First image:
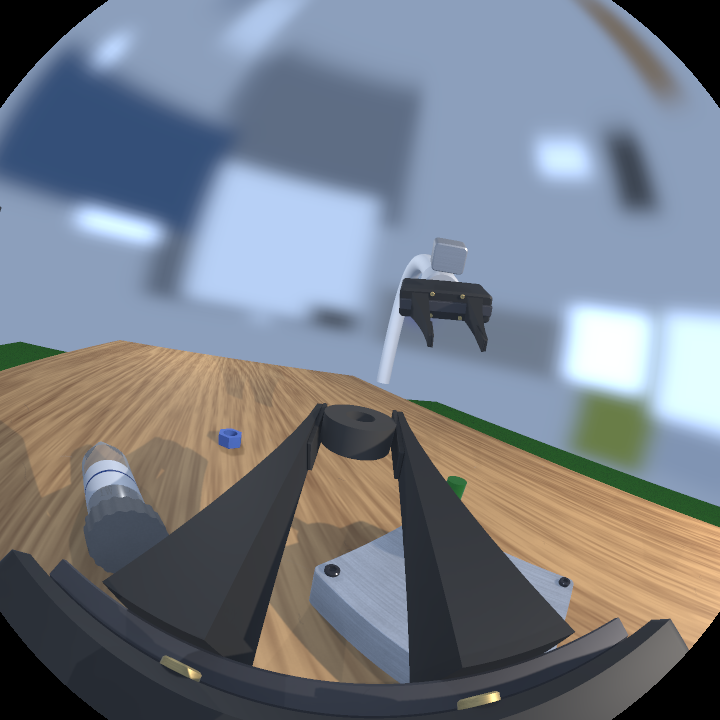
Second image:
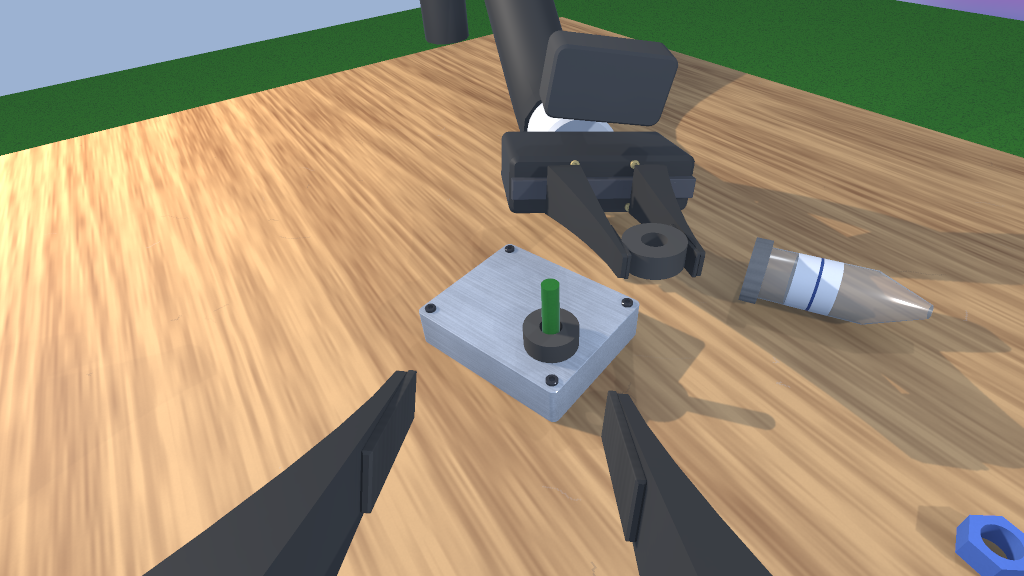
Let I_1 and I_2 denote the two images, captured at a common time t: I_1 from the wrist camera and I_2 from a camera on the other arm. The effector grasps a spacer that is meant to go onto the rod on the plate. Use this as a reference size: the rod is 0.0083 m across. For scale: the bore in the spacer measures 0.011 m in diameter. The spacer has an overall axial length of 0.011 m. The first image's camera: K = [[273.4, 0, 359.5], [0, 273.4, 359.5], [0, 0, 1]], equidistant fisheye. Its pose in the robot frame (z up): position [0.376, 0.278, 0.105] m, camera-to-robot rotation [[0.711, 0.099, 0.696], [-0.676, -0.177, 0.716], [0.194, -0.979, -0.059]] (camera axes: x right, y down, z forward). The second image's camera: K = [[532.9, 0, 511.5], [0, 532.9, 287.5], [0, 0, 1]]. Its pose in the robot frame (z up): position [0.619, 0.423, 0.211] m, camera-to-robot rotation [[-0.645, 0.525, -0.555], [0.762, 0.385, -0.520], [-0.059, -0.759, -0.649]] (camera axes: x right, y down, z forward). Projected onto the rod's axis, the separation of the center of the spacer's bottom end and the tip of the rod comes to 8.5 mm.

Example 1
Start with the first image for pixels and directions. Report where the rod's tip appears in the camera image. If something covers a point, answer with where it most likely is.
[457, 480]
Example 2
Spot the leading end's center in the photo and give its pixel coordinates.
[354, 443]
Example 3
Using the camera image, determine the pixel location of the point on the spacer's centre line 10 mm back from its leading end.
[360, 419]
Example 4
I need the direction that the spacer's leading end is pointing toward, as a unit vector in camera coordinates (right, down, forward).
[-0.20, 0.97, 0.11]
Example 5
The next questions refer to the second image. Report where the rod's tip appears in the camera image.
[550, 284]
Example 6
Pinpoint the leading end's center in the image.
[651, 261]
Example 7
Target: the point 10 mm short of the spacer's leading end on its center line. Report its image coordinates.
[654, 242]
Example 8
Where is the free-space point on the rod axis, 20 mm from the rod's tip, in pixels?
[549, 247]
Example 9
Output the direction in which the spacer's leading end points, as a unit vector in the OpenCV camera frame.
[0.07, 0.79, 0.61]
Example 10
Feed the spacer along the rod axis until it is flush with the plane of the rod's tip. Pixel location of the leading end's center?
[649, 277]
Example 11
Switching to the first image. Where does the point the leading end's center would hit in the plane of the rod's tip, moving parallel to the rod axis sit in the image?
[350, 463]
